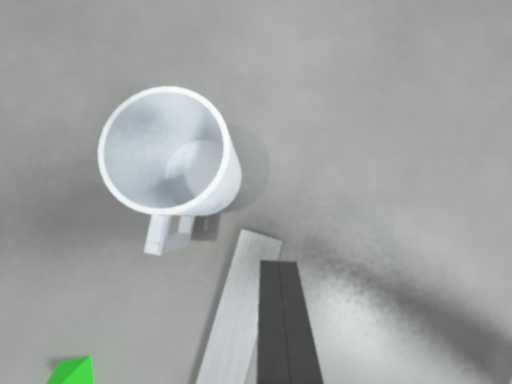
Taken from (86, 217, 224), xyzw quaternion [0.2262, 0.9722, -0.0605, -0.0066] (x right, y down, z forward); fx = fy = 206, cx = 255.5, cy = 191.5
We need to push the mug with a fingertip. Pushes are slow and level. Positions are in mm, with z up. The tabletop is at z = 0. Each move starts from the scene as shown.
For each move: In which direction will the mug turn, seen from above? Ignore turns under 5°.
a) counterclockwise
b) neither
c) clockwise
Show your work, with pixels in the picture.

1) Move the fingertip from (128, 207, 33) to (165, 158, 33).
Center of mass: (189, 173)
Path: (213, 226) to (156, 198)
Looking along the push, its line passes 34 mm left of the center of mass.
Pushing on the left turns it clockwise.
Answer: c

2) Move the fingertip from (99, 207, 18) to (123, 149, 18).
Center of mass: (189, 173)
Path: (243, 213) to (198, 173)
Looking along the push, its line passes 5 mm right of the center of mass.
Pushing on the right turns it counterclockwise.
Answer: a

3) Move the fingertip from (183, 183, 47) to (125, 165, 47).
Center of mass: (189, 173)
Path: (140, 231) to (193, 183)
Looking along the push, its line passes 12 mm right of the center of mass.
Pushing on the right turns it counterclockwise.
Answer: a
